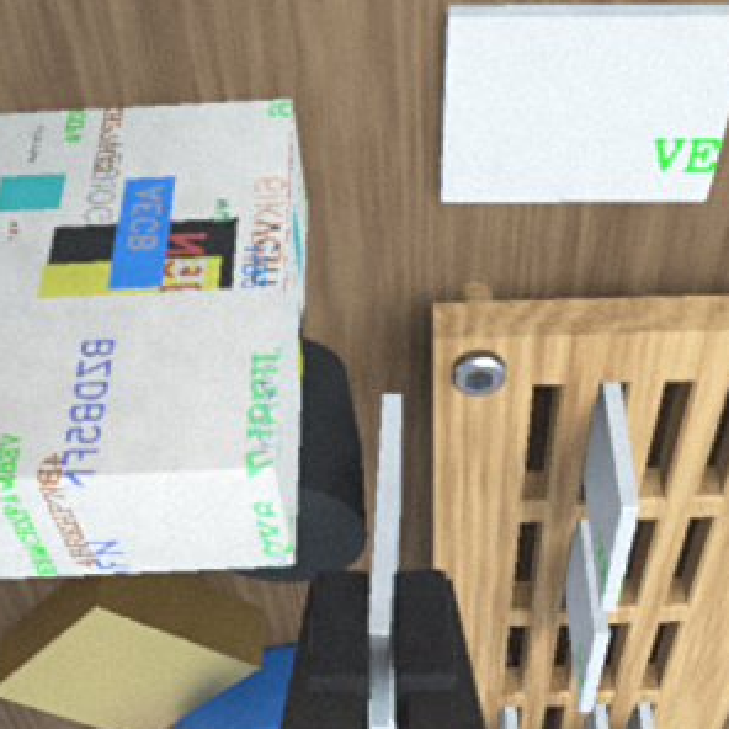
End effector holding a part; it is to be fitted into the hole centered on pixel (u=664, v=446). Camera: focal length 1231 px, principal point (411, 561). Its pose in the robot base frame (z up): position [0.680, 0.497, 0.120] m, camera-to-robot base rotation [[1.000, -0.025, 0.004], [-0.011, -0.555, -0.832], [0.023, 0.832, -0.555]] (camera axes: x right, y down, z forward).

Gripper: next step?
Swing the part's rear end 4° right, pivoting on its leading end. Shift the part 36 mm right and 17 mm to the far side. Then guide it straight in.
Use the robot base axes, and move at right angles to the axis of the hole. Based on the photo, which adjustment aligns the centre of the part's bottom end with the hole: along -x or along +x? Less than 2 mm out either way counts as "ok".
+x
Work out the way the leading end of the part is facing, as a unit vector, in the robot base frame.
[0.06, 0.04, -1.00]
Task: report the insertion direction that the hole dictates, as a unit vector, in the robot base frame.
[0.00, 0.00, -1.00]
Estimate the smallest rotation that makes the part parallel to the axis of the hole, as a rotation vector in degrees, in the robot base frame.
[-2, 3, 0]
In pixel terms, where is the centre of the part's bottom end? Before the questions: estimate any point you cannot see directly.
(392, 453)
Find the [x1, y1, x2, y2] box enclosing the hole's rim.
[638, 383, 693, 501]
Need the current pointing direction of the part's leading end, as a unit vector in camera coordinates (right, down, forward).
[0.04, -0.85, 0.52]
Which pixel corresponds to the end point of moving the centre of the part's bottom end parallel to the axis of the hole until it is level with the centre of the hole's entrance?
(391, 394)
